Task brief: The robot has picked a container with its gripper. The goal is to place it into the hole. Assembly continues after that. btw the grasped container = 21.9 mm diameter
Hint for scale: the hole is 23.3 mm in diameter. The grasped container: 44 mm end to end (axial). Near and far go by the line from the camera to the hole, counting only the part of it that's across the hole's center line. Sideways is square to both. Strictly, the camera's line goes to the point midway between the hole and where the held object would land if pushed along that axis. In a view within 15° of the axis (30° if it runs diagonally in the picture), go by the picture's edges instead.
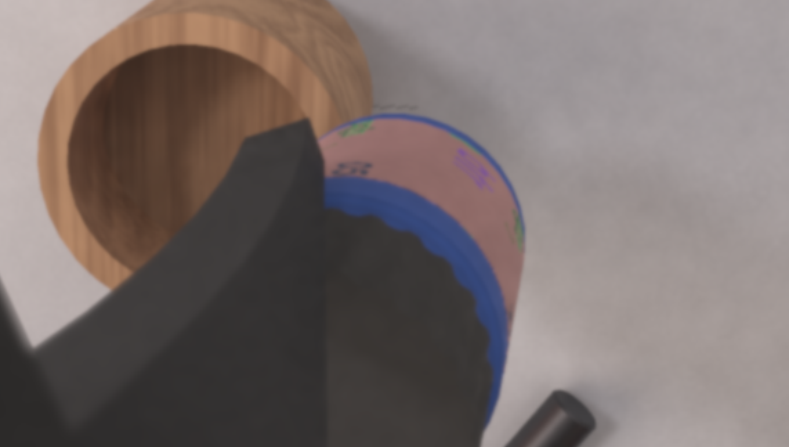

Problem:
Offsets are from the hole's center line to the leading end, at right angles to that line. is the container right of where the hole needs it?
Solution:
yes
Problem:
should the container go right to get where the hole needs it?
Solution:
no
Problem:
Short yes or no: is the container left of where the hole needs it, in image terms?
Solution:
No
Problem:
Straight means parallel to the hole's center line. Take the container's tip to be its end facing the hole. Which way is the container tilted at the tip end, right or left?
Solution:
Right
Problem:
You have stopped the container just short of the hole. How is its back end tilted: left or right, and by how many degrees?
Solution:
Left, 6°
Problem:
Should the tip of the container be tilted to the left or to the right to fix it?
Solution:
The tip should be tilted to the left.
